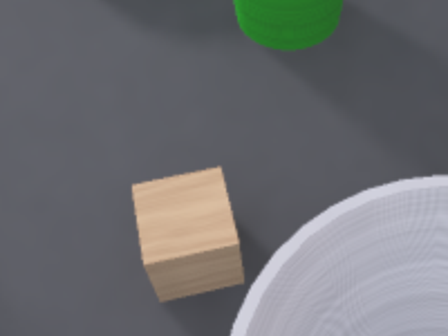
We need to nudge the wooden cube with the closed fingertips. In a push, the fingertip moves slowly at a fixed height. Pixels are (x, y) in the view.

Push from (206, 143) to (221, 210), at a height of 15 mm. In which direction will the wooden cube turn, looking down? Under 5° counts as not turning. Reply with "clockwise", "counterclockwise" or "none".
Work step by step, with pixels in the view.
In the view, it goes mostly down.
The center of mass is at (190, 235).
The push's line passes right of the center of mass.
Pushing down, right of the center of mass, turns it clockwise.
Answer: clockwise
